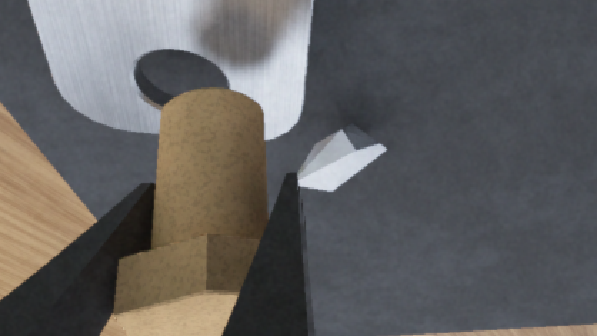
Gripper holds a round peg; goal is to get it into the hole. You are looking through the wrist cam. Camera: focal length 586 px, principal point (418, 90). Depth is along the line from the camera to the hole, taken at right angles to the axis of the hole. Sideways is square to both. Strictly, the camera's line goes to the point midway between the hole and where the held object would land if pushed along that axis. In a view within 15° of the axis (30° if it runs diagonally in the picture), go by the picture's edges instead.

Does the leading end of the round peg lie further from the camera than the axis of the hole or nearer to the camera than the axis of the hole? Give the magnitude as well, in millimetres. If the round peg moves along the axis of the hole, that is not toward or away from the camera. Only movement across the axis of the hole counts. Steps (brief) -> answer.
Tip at (213, 110), hole at (181, 85)
Gap along the axis ≈ 14.7 mm
Pushed straight in, it lands at (224, 73)
Its miss has a component of 22.5 px nearer to the camera
Scale that way ≈ 2.3 px/mm
Offset = 22.5 / 2.3 = 9.8 mm
So: Nearer, 9.8 mm
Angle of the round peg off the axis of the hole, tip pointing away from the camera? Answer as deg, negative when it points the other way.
-7
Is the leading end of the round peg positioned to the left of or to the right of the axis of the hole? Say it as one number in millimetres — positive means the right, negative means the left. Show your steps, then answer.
Tip at (213, 110), hole at (181, 85)
Gap along the axis ≈ 14.7 mm
Pushed straight in, it lands at (224, 73)
Its miss has a component of 37.8 px to the right
Scale that way ≈ 3.57 px/mm
Offset = 37.8 / 3.57 = 10.6 mm
So: 10.6
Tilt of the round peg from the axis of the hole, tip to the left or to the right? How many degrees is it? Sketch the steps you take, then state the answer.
Tip at (213, 110)
50 mm back along its center line: (211, 293)
If it were straight, that would be at (166, 280)
The difference has a component of 48.5 px to the right
At about 4.64 px/mm, that's 48.5 / 4.64 = 10.5 mm
Its tail end leans asin(10.5 / 50) = 12° that way, so its tip points to the left
So: Left, 12°
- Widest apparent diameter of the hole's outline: 97 px
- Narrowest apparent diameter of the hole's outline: 61 px
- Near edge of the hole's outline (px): (189, 54)
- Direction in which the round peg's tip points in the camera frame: [-0.17, -0.83, 0.53]
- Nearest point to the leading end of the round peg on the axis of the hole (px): (168, 122)
